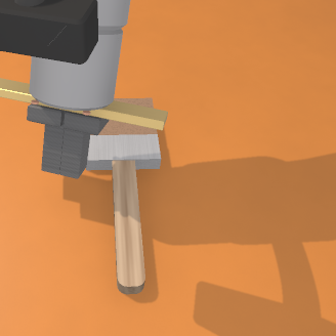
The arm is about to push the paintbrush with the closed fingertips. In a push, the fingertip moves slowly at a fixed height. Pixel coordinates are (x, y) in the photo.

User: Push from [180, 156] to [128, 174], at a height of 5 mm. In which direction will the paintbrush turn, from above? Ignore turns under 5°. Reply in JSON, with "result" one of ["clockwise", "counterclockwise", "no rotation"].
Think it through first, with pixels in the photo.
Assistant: In the photo, it goes mostly left.
The center of mass is at [122, 159].
The push's line passes below the center of mass.
Pushing left, below the center of mass, turns it clockwise.
Answer: {"result": "clockwise"}
